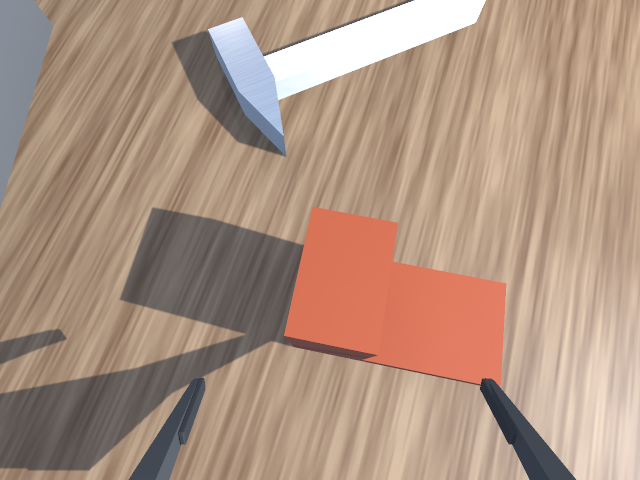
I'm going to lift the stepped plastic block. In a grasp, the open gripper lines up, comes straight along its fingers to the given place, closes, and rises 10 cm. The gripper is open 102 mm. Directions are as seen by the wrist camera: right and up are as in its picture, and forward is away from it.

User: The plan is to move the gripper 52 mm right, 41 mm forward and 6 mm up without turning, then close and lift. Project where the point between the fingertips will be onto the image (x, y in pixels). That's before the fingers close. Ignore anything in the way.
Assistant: [447, 339]

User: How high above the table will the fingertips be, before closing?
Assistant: 32 mm

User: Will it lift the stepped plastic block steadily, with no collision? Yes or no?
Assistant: No

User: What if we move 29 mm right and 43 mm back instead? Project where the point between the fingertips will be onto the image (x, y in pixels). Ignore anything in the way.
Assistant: [462, 439]

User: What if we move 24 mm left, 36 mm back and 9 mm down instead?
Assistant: [264, 460]
